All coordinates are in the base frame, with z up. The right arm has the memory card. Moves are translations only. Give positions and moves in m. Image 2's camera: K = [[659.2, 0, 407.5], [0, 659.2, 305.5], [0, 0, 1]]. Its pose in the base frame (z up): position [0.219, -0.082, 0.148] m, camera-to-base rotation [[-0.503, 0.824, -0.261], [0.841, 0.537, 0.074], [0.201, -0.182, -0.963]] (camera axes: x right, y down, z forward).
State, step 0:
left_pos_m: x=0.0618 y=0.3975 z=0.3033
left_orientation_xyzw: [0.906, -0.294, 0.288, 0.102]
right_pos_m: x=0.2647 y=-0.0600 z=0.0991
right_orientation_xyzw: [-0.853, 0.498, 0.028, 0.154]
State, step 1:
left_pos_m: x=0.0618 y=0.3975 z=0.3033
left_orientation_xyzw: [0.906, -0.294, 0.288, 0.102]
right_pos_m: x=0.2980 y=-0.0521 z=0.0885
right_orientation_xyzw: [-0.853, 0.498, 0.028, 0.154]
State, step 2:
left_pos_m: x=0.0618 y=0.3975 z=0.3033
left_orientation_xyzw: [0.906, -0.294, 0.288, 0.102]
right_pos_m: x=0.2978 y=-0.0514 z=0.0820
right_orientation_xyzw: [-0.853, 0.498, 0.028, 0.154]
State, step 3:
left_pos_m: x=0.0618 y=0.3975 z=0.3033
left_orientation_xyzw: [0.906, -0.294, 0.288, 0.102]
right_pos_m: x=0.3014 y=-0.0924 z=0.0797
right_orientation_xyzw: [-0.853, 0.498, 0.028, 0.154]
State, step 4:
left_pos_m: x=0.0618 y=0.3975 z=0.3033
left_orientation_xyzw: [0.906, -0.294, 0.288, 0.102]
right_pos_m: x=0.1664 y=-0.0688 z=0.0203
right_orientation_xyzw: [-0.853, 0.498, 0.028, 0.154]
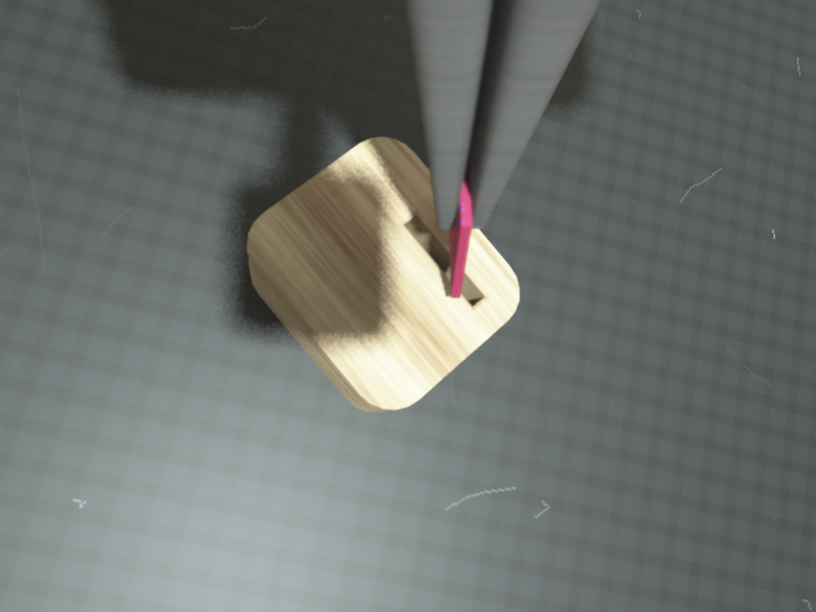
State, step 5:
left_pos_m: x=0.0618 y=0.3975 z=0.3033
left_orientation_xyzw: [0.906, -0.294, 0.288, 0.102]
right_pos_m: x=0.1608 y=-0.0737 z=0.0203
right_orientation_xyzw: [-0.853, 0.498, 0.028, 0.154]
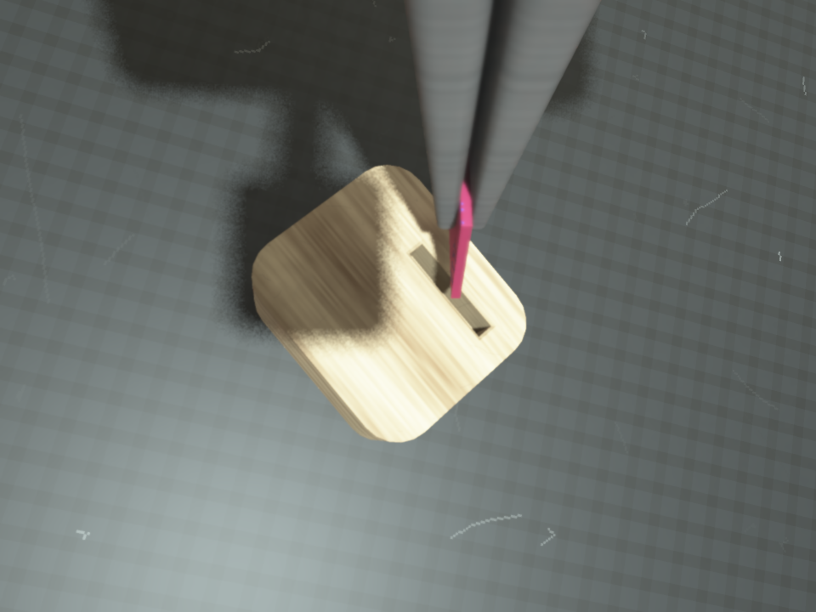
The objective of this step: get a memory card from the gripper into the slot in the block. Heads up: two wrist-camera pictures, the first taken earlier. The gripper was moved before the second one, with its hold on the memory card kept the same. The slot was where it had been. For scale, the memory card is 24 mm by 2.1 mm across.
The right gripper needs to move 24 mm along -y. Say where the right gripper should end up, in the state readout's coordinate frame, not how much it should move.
x=0.1608 y=-0.0977 z=0.0203
